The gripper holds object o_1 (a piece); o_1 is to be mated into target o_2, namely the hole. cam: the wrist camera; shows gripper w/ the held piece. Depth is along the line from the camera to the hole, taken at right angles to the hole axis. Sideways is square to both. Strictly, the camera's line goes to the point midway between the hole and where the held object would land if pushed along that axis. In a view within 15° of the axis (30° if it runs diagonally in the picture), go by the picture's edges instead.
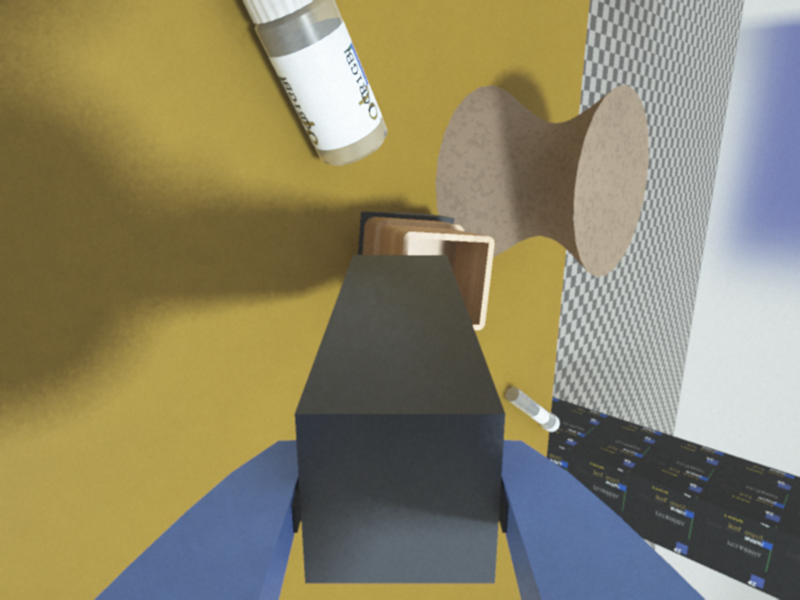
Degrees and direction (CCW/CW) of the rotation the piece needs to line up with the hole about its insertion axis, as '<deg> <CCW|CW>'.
6 CW
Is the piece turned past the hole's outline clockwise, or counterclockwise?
counterclockwise
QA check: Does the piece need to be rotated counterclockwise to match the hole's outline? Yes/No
No
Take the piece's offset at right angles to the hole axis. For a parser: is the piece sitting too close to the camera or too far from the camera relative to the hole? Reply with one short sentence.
It is too close to the camera.
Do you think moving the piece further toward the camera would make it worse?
Yes
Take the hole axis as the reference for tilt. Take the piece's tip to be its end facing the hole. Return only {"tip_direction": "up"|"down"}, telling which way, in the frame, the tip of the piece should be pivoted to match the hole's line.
{"tip_direction": "down"}
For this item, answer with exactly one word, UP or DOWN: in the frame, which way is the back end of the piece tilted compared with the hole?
DOWN
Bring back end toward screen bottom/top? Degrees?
Toward screen top, 13°
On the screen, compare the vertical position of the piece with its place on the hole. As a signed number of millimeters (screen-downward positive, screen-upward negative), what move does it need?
-13.5 mm
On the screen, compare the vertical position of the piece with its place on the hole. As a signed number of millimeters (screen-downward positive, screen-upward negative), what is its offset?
+13.5 mm
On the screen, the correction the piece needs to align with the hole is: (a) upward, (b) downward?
(a) upward
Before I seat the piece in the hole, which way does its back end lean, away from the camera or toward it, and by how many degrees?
Toward the camera, by 14 degrees.
